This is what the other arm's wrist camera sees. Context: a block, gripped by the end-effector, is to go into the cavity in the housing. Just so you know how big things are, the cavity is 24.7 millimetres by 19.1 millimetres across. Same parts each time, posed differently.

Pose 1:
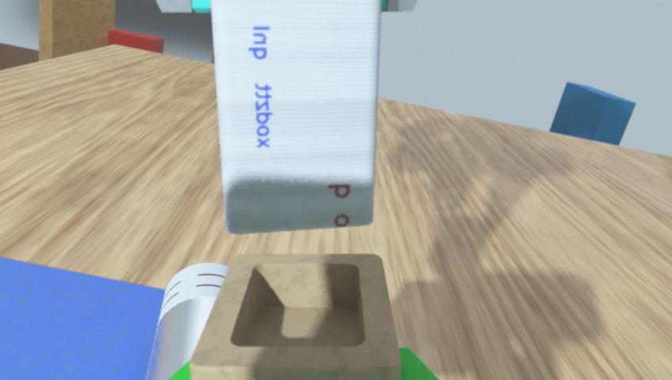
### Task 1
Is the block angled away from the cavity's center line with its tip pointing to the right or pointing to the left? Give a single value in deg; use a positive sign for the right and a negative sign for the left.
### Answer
-0.6

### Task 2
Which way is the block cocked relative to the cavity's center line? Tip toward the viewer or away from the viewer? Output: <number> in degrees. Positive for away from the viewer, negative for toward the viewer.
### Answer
0.0

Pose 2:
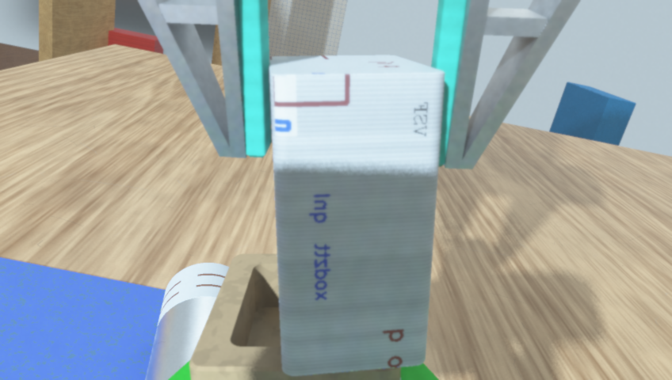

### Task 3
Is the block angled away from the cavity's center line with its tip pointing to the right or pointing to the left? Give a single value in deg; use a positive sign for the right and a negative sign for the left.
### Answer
0.0

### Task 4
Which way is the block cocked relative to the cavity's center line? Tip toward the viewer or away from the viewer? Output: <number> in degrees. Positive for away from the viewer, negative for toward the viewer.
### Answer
0.0

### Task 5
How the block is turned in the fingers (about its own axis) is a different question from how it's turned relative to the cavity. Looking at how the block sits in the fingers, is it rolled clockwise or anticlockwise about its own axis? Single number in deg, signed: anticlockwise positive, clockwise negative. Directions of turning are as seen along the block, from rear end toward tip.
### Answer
10.7
